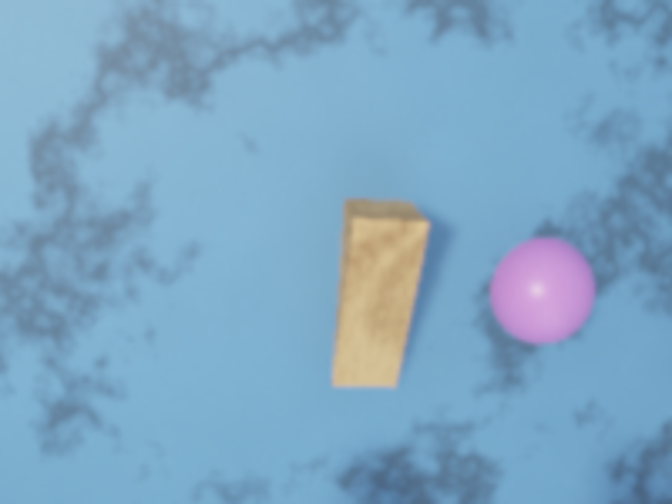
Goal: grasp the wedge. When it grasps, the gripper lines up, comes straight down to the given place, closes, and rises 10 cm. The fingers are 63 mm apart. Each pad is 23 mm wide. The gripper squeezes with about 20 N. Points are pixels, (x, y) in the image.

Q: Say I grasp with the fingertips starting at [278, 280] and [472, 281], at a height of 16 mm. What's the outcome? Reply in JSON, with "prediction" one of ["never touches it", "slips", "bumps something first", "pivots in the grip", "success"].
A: {"prediction": "success"}
